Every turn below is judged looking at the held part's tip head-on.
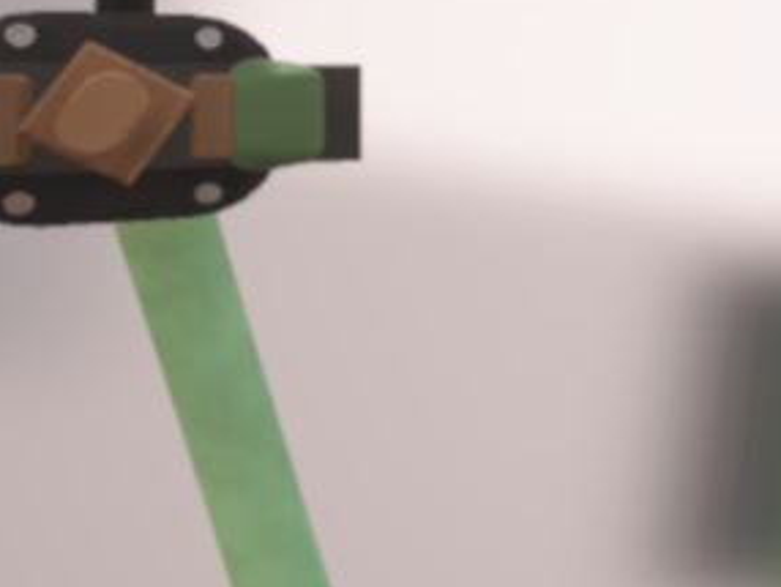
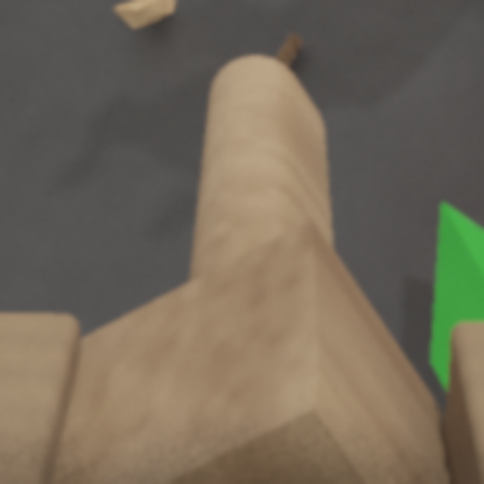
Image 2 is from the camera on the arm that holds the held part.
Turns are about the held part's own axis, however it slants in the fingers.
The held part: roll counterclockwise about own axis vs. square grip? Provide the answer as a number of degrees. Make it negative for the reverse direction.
-32
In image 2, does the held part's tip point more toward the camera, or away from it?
away
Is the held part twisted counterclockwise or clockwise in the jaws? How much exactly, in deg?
32° clockwise
